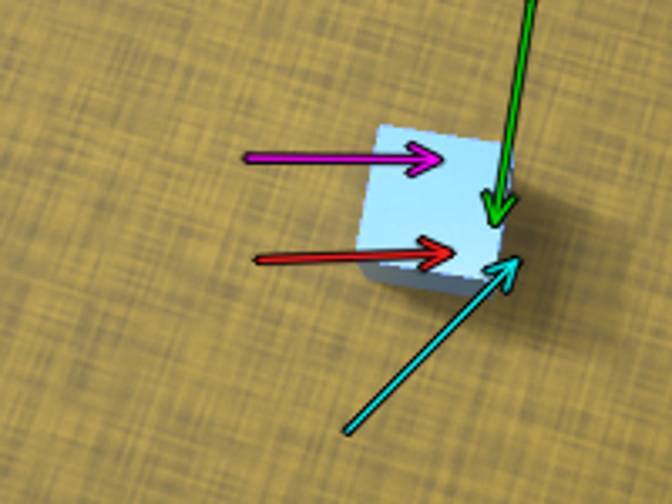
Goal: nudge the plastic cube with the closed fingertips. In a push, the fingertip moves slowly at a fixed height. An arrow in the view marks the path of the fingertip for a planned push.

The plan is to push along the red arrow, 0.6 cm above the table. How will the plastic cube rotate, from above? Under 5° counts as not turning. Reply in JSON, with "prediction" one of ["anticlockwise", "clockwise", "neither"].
{"prediction": "anticlockwise"}
